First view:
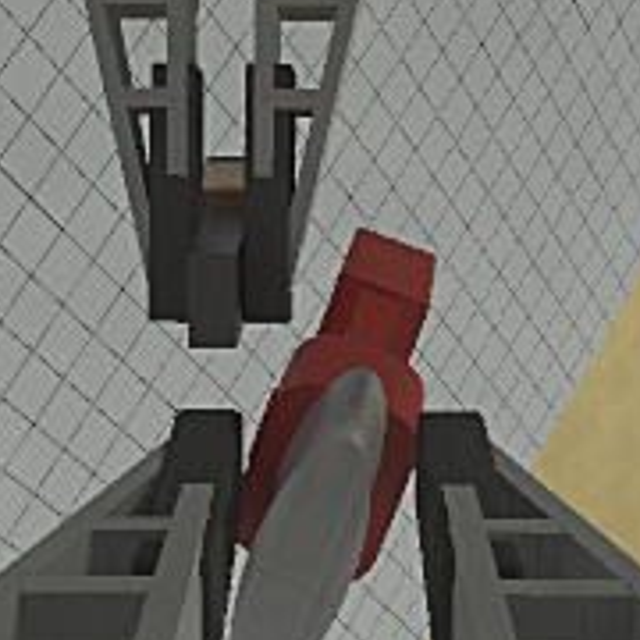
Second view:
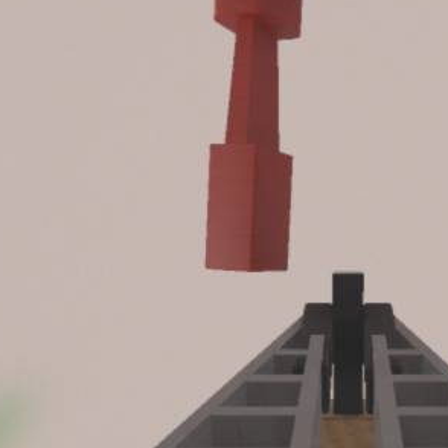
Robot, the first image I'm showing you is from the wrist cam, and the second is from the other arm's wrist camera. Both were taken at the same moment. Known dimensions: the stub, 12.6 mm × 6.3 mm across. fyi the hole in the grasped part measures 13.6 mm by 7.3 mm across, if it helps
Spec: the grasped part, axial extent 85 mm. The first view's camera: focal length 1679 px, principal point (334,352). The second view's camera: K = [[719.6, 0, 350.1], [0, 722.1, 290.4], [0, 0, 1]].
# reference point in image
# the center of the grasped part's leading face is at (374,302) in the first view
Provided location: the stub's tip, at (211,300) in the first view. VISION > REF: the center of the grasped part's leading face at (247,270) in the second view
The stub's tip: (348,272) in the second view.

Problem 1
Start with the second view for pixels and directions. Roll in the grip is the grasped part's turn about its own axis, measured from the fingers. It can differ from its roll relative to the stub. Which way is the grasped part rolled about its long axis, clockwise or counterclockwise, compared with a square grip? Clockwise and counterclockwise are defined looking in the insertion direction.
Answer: Clockwise
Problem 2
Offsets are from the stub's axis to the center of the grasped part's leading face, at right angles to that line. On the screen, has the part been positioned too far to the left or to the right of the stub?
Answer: It has been positioned too far to the left.
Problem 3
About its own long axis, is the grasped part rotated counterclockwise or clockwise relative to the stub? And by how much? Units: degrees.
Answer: Clockwise, 20°
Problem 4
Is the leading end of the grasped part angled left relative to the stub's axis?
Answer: Yes
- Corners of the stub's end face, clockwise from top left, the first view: (186,252), (235,253), (236,348), (188,347)
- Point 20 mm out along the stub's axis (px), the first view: (192,343)
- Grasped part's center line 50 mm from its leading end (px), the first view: (339,427)
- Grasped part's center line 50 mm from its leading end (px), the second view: (258,26)
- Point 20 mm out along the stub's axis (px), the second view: (348,176)
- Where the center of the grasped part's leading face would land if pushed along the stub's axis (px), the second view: (248,272)
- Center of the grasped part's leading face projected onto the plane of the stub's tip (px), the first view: (374,300)
